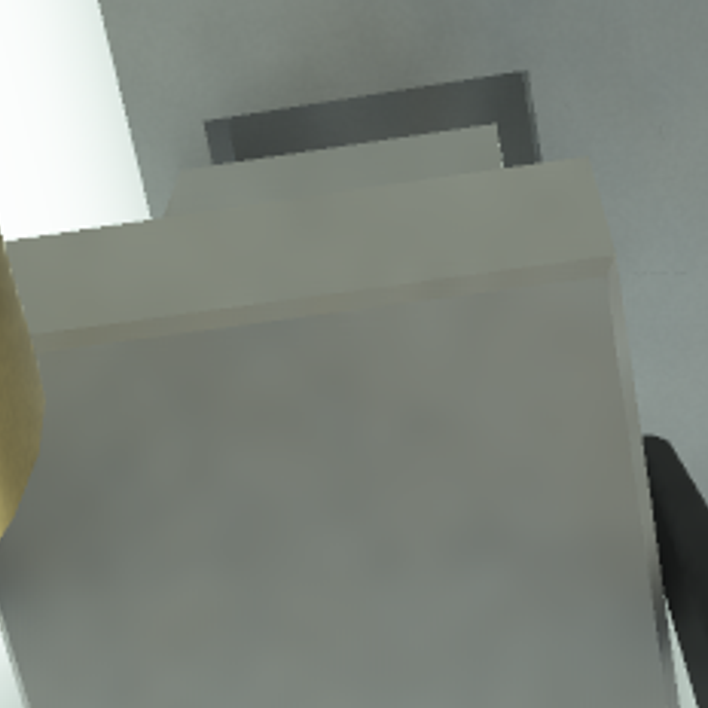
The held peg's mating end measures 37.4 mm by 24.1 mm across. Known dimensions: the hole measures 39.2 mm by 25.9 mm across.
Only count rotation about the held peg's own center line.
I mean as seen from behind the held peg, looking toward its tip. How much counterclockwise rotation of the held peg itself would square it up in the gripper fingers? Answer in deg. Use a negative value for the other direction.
-11
